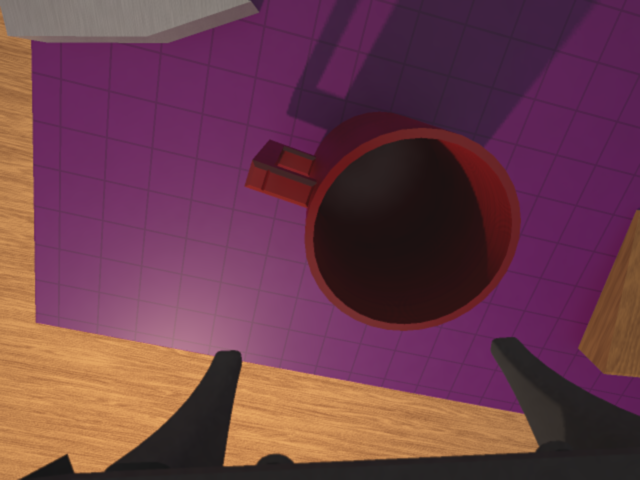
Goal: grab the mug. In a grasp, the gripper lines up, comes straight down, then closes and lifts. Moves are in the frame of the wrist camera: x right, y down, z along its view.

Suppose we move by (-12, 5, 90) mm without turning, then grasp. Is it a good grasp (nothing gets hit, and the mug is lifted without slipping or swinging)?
No

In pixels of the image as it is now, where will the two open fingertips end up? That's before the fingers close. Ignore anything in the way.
(254, 313) and (386, 307)

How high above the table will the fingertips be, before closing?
85 mm

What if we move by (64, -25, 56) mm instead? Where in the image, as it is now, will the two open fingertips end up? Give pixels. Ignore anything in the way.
(429, 252) and (589, 245)

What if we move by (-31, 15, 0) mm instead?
(122, 414) and (371, 403)

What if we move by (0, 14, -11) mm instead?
(232, 434) and (512, 421)
